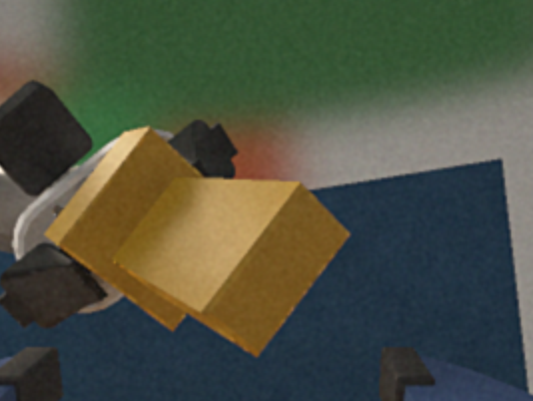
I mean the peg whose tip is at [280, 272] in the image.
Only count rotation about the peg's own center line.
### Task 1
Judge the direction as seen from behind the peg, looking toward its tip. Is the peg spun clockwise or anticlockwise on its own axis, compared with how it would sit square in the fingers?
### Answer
Clockwise
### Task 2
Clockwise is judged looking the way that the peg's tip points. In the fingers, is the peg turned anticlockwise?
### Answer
No
